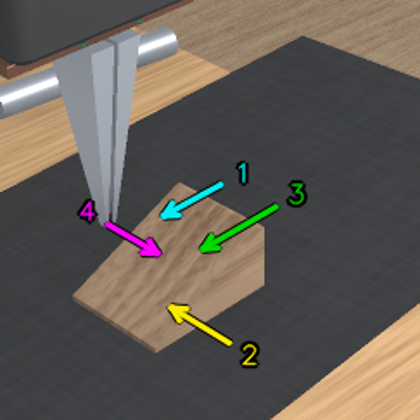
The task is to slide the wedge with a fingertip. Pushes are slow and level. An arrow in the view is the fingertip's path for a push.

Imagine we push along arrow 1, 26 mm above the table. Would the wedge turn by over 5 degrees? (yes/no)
yes
